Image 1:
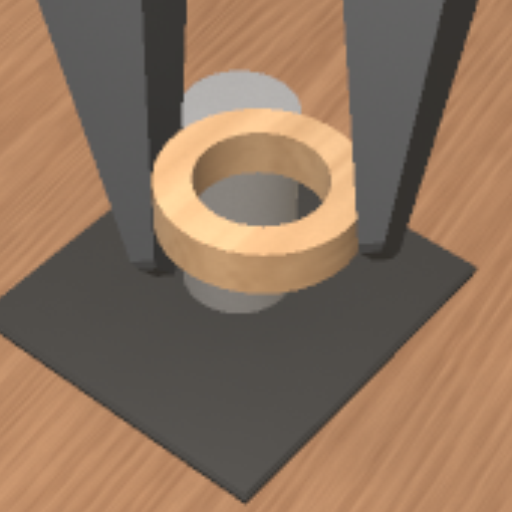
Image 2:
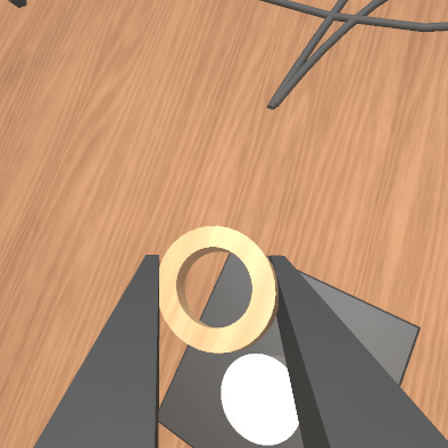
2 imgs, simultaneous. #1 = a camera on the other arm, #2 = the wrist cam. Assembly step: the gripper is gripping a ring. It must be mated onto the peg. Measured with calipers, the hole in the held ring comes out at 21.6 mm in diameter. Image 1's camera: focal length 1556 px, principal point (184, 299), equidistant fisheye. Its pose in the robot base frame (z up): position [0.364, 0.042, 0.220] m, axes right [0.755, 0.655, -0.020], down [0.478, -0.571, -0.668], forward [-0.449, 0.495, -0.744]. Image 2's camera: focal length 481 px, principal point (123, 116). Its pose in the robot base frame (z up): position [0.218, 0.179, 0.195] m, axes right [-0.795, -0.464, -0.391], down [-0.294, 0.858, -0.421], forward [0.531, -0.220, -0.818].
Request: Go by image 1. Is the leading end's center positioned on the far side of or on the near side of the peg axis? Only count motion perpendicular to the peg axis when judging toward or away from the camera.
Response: Near side
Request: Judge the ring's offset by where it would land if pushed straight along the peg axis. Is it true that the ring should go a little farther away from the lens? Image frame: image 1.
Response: Yes
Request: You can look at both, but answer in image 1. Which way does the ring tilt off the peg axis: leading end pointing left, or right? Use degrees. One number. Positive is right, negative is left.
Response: -0.6
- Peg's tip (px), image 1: (239, 110)
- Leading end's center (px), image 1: (260, 217)
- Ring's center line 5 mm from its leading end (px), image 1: (260, 194)
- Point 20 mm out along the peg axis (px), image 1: (240, 18)
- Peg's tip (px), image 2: (260, 397)
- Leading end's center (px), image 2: (220, 289)
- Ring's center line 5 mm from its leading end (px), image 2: (216, 287)
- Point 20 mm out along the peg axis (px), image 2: (246, 402)
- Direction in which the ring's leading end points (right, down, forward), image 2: [0.40, 0.39, 0.83]
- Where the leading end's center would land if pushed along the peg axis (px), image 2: (221, 290)
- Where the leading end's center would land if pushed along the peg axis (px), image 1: (259, 228)
